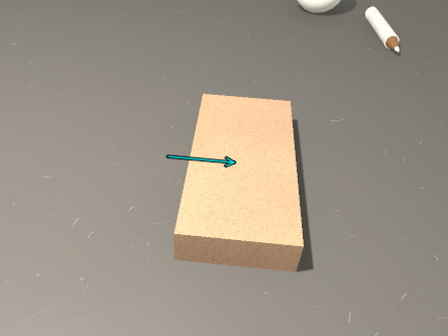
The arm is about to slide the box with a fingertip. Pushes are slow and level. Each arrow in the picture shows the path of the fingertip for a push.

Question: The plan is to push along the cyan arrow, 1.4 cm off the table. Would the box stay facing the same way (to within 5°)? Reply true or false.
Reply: true
